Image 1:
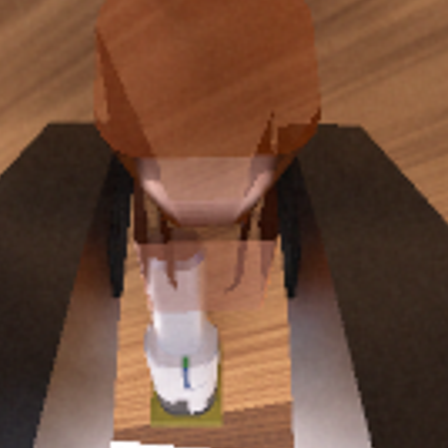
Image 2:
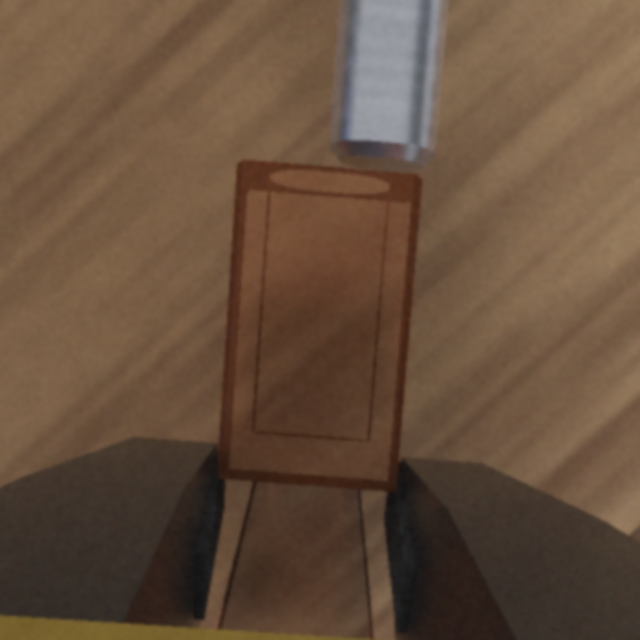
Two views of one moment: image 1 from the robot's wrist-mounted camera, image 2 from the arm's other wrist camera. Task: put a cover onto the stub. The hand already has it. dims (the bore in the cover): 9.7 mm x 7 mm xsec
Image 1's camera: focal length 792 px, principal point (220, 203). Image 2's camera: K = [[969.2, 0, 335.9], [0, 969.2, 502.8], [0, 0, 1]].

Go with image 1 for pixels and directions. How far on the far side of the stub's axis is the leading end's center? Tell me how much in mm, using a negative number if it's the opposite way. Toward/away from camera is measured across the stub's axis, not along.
-4.3
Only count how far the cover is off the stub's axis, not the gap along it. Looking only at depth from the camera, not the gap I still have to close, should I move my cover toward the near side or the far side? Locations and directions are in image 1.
Toward the far side.
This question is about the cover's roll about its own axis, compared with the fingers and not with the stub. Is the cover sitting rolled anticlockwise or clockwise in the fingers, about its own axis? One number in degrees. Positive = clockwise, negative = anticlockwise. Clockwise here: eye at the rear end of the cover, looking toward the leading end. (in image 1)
-2
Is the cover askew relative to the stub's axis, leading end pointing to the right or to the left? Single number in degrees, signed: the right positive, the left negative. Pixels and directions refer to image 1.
0
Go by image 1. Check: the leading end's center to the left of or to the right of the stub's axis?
Right
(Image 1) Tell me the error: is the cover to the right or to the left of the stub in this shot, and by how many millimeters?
To the right, 4.0 millimeters
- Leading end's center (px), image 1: (204, 267)
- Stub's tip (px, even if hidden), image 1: (172, 245)
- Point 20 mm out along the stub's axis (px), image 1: (165, 178)
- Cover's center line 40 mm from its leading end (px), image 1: (206, 101)
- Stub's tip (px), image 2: (381, 164)
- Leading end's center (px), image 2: (329, 182)
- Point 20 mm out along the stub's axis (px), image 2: (361, 403)
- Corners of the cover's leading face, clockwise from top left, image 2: (235, 157), (424, 173), (410, 204), (247, 190)
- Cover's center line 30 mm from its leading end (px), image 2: (301, 554)
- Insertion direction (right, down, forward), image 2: [0.08, -0.99, -0.10]
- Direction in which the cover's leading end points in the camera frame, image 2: [0.08, -0.99, -0.10]
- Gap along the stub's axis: 2.8 mm
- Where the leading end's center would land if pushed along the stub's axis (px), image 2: (332, 146)
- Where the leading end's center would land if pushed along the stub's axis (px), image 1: (204, 275)
